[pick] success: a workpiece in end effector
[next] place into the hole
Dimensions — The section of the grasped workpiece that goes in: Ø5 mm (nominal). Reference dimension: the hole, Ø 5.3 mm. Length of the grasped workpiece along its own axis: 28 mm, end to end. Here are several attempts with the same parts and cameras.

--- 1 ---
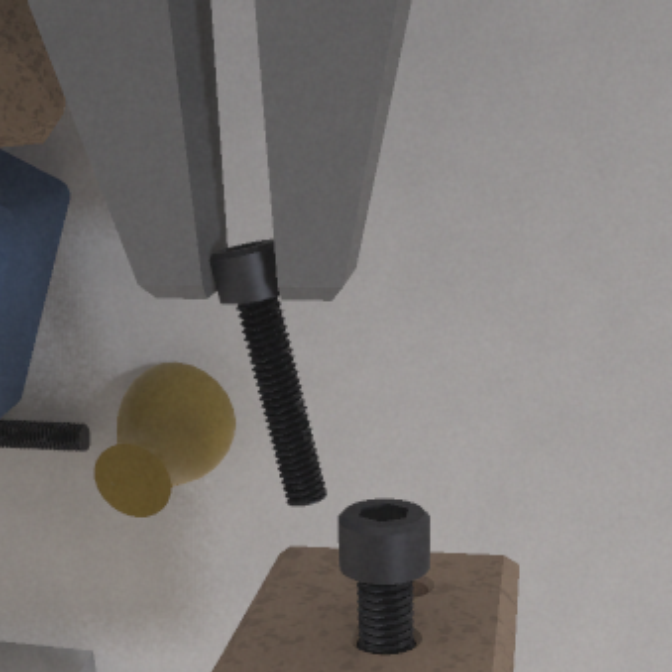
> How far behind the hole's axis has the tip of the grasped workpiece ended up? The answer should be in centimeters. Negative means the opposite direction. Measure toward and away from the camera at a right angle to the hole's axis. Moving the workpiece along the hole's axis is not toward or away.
2.37
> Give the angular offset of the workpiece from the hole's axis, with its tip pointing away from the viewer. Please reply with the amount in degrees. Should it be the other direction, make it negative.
-2
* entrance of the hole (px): (401, 584)
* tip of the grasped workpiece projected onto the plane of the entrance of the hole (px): (307, 504)

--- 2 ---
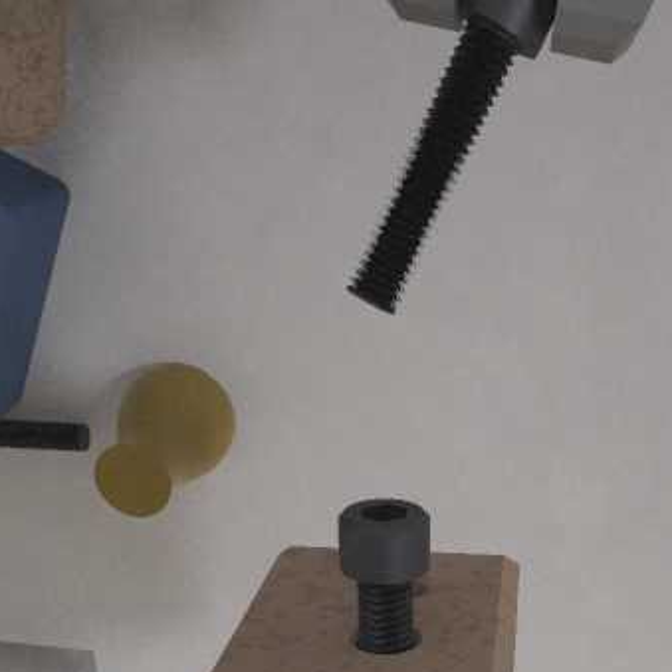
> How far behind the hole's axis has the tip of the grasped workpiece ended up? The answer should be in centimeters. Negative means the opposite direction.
0.34
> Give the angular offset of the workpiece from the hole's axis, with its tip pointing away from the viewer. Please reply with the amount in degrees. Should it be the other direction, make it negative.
-5
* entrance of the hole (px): (401, 584)
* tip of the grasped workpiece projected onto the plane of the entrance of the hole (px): (376, 571)

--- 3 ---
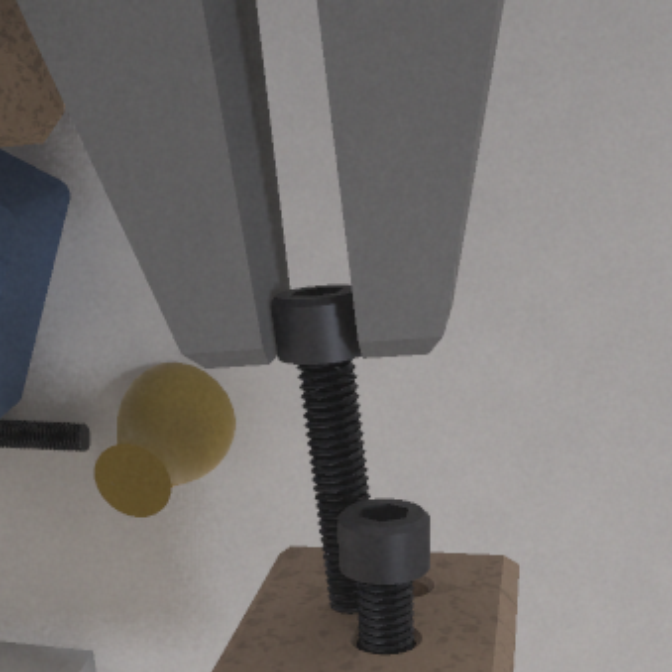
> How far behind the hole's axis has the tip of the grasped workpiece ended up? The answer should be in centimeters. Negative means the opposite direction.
-0.49
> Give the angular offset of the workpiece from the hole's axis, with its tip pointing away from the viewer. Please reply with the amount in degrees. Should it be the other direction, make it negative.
-1
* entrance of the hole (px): (401, 584)
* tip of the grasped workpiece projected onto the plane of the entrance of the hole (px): (355, 607)

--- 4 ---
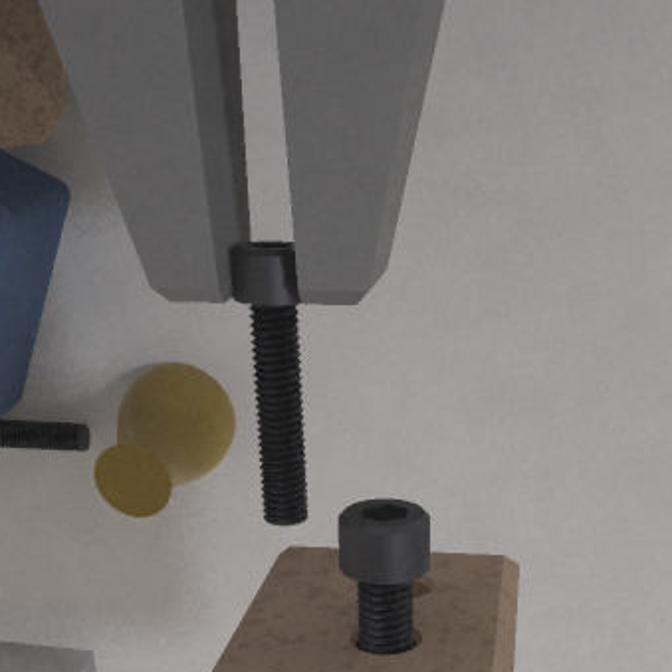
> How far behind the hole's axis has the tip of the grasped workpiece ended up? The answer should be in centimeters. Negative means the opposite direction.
1.59
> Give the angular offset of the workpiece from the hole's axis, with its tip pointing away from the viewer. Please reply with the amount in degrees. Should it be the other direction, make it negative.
0
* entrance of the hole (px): (401, 584)
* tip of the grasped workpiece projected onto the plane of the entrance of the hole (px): (286, 529)

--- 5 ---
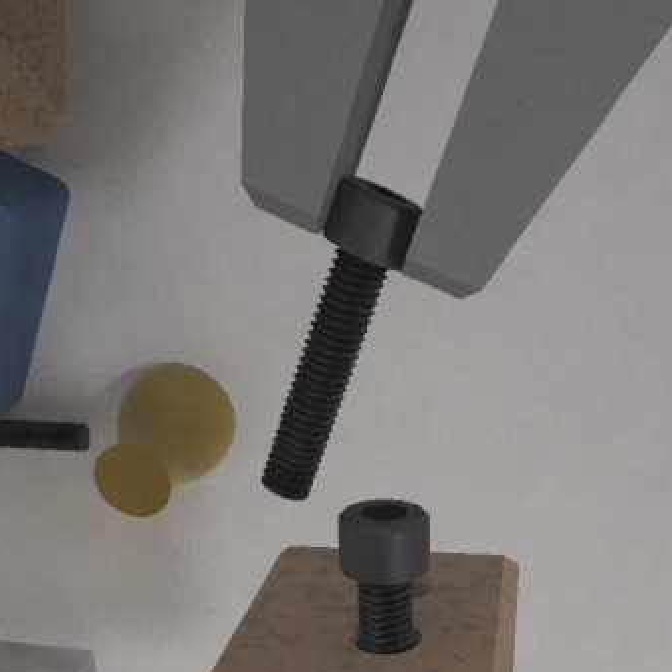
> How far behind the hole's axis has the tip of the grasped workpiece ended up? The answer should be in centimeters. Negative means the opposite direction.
0.37
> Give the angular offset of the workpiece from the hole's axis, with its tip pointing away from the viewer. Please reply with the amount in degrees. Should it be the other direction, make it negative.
3
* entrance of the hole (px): (401, 584)
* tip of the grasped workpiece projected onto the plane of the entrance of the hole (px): (290, 573)

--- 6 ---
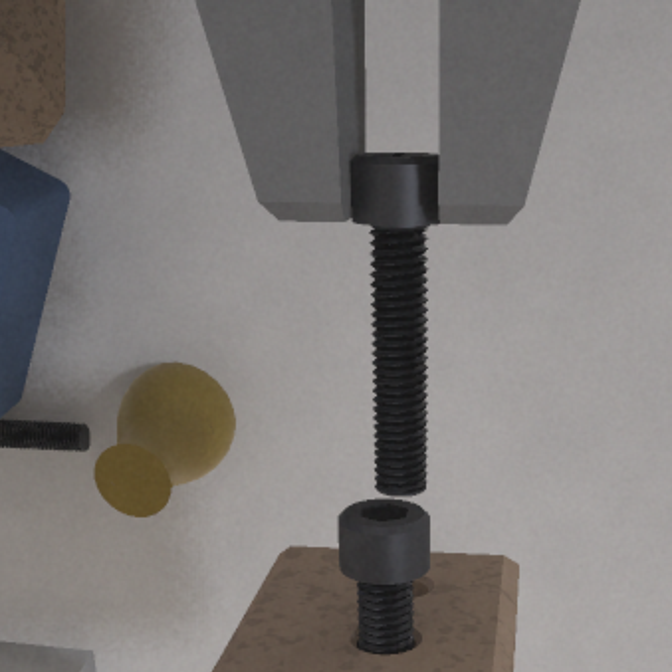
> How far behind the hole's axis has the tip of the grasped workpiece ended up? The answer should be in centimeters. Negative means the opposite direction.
0.00
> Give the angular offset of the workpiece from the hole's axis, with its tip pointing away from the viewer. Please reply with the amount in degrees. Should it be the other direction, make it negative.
0
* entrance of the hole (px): (401, 584)
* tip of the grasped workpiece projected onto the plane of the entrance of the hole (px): (401, 584)

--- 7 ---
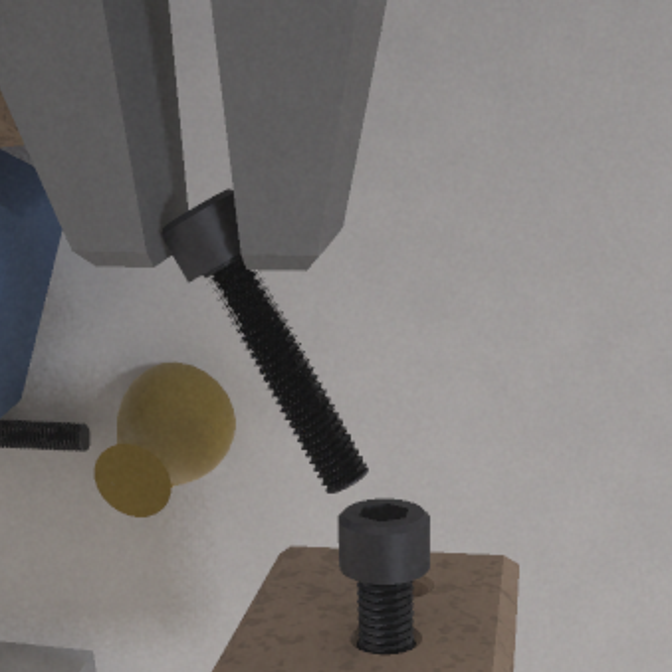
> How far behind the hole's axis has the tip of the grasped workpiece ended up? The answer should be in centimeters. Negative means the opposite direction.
0.69
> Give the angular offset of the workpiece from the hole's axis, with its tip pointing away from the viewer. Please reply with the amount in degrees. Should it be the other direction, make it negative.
-3
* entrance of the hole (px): (401, 584)
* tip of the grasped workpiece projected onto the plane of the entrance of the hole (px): (351, 558)

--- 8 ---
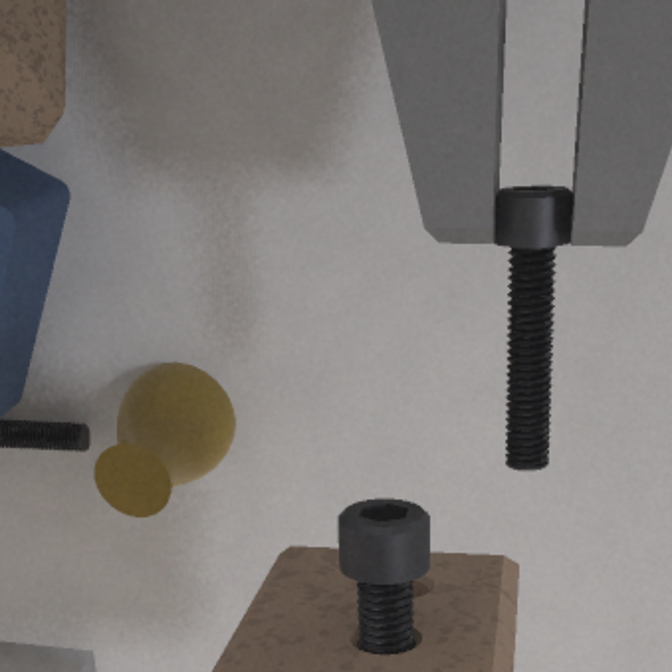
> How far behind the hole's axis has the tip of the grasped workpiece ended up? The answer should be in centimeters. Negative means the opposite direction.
2.03
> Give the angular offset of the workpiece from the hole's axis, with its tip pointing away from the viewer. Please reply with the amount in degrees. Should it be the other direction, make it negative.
0
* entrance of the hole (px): (401, 584)
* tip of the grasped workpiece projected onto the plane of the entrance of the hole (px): (524, 515)
